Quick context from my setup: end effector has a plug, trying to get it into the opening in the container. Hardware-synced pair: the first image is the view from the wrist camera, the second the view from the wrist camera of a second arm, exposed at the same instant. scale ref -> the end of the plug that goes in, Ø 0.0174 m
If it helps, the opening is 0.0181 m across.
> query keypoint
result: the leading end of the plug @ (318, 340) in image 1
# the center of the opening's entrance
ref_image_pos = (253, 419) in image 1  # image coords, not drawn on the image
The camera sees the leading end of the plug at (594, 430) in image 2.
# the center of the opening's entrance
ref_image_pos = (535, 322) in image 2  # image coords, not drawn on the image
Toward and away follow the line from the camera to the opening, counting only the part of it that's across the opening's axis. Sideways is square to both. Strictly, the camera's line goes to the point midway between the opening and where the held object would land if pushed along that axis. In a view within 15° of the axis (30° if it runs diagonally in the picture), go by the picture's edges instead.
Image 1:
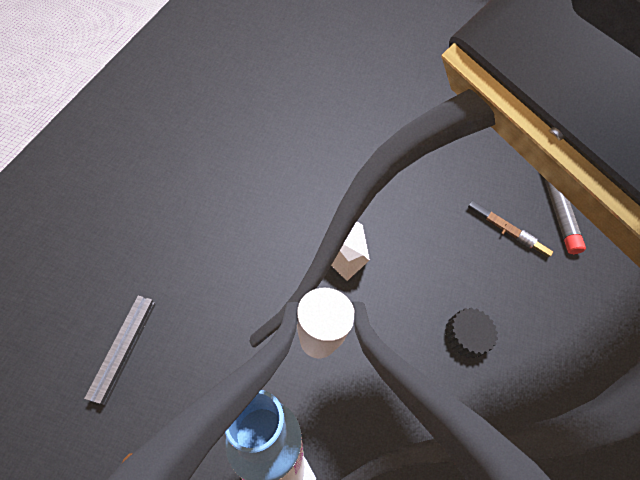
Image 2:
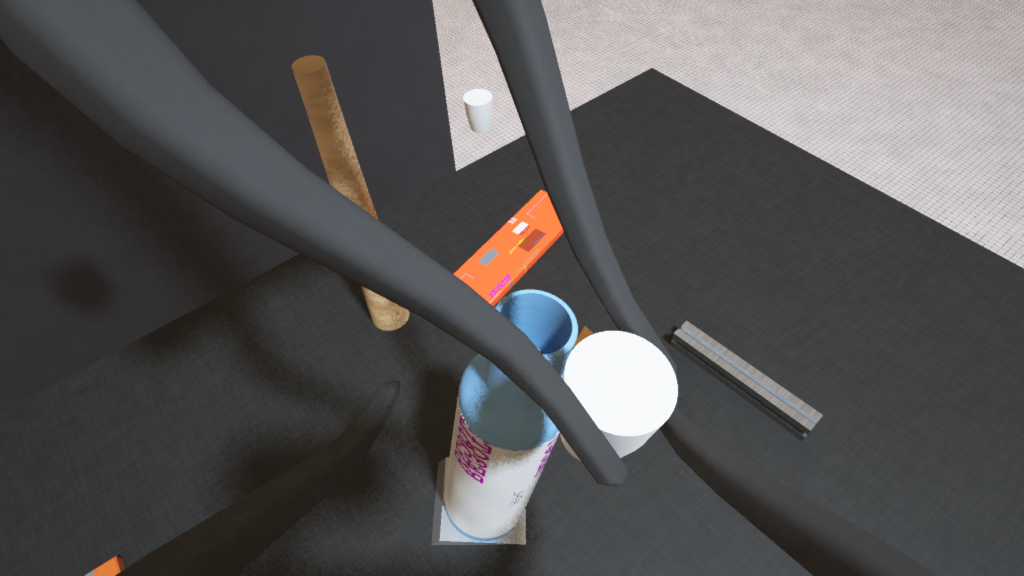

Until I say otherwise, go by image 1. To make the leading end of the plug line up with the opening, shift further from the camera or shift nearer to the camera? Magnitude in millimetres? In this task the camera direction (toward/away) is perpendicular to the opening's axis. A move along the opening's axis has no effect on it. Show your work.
Image 1: leading end at (318, 340), opening at (253, 419)
Image 2: leading end at (594, 430), opening at (535, 322)
Let g be the gap along the axis, d the offset away from image 1's camera, and s the offset to the right in image 1
s ≈ 27.3 mm
In image 1 it looks 11.6 mm out along the axis: 0.26 g + 0.91 d - 0.33 s = 11.6
In image 2 it looks -16.8 mm out along the axis: 0.6 g - 0.08 d - 0.79 s = -16.8
Solving: g = 10.6 mm, d = 19.6 mm
=> 19.6 mm nearer

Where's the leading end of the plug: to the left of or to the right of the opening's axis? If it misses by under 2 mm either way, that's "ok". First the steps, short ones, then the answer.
Leading end at (318, 340), opening at (253, 419)
Gap along the axis ≈ 10.9 mm
Pushed straight in, it lands at (318, 351)
Its miss has a component of 74.2 px to the right
Scale that way ≈ 2.72 px/mm
Offset = 74.2 / 2.72 = 27.3 mm
=> right

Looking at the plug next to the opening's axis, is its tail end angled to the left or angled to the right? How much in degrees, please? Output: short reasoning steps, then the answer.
Leading end at (318, 340)
20 mm back along its center line: (325, 316)
If it were straight, that would be at (319, 316)
The difference has a component of 6.2 px to the right
At about 3.02 px/mm, that's 6.2 / 3.02 = 2.1 mm
Its tail end leans asin(2.1 / 20) = 6° that way, so its leading end points to the left
=> 6° right

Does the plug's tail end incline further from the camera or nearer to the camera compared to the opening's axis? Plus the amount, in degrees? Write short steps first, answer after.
Leading end at (318, 340)
20 mm back along its center line: (325, 316)
If it were straight, that would be at (319, 316)
The difference has a component of 1.4 px nearer to the camera
At about 2.79 px/mm, that's 1.4 / 2.79 = 0.5 mm
Its tail end leans asin(0.5 / 20) = 1° that way, so its leading end points further from the camera
=> 1° nearer
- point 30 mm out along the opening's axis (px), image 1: (241, 394)
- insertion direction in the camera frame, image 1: [-0.01, 0.60, 0.80]
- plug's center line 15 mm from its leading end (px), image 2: (611, 399)
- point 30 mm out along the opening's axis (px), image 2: (560, 236)
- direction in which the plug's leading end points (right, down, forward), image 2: [-0.08, 0.56, 0.83]
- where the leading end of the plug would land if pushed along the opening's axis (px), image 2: (581, 453)

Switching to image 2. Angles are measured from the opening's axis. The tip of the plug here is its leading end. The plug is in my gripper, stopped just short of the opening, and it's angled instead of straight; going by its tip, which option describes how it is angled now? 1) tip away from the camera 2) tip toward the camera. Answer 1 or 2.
1

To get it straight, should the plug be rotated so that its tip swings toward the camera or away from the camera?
Toward the camera
